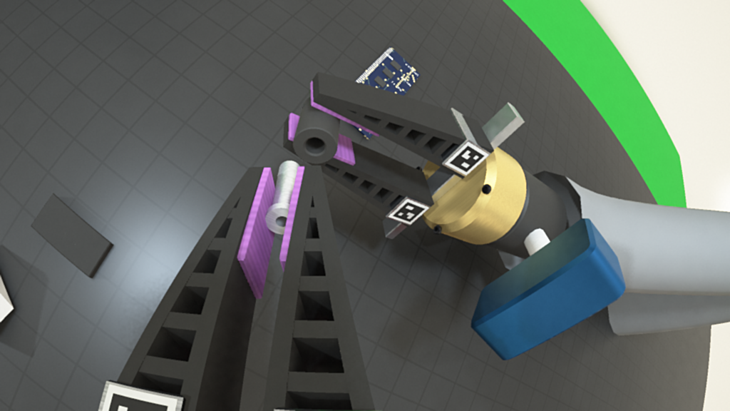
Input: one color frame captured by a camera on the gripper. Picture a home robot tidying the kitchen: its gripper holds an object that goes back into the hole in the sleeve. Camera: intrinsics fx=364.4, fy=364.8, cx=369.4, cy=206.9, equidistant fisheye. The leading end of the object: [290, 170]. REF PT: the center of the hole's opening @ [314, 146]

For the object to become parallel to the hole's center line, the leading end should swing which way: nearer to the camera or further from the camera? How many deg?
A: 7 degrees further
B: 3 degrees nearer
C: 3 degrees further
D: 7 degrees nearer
D

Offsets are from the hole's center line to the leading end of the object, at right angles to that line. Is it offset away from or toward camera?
Toward

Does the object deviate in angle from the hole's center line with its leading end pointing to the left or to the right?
left

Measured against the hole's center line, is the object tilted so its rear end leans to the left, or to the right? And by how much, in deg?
3 degrees right

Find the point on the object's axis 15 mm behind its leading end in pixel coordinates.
[285, 199]

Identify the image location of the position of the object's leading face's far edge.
[288, 178]

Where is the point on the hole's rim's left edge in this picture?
[305, 144]

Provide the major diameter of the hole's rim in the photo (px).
20

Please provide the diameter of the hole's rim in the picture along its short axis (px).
16

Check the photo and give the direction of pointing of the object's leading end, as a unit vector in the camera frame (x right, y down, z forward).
[-0.09, -0.63, 0.77]

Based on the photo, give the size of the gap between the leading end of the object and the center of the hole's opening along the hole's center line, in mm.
21.5

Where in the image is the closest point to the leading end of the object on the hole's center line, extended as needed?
[308, 185]

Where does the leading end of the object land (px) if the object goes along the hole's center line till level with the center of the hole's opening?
[299, 132]
